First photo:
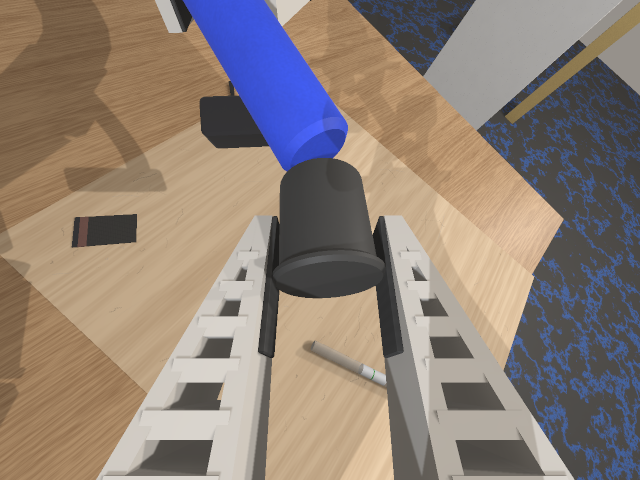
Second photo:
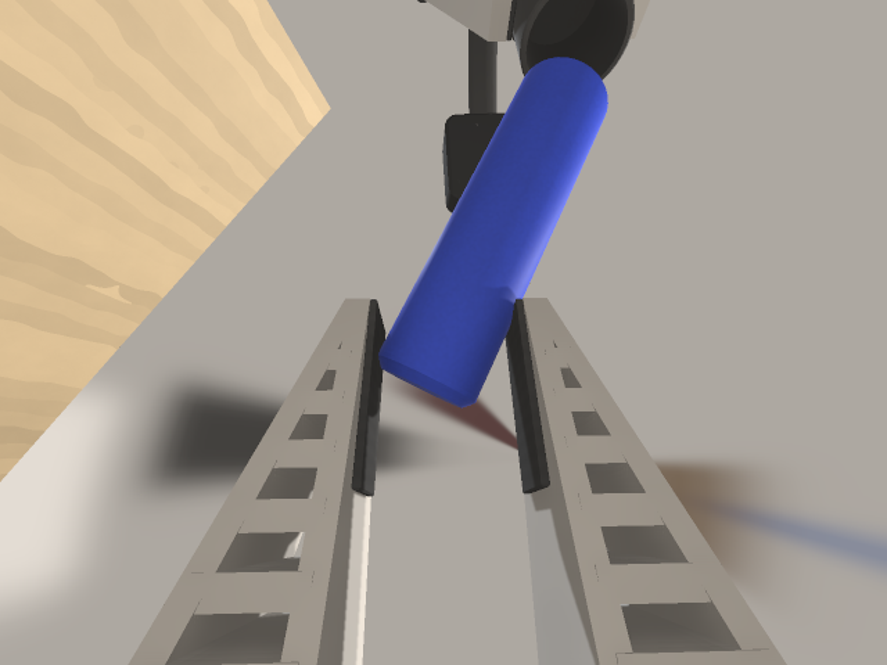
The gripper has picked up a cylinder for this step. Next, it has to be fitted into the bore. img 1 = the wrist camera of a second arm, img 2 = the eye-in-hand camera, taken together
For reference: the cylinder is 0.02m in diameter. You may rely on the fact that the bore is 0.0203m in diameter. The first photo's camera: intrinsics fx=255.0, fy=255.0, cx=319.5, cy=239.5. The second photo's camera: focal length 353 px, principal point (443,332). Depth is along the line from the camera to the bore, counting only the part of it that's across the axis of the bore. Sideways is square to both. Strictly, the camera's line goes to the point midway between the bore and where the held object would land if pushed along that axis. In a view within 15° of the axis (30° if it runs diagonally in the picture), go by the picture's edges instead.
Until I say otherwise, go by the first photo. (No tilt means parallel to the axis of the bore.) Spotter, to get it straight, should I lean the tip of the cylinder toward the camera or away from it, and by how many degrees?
Toward the camera, 18°
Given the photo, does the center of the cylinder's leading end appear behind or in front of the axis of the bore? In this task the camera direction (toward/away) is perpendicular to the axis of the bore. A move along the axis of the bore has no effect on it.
in front
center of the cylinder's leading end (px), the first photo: (318,153)
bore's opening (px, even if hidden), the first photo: (321,188)
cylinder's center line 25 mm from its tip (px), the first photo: (273,82)
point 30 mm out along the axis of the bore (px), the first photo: (315,119)
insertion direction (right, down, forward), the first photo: [0.07, 0.87, -0.48]
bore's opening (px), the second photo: (575,42)
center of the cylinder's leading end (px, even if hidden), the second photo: (564,97)
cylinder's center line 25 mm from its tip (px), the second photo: (520,186)
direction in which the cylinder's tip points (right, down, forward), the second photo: [0.43, -0.88, 0.20]
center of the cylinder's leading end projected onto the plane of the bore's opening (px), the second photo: (560,87)
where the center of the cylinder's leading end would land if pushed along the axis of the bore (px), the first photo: (319,165)
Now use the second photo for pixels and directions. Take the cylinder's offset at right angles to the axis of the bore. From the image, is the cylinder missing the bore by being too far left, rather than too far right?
Yes
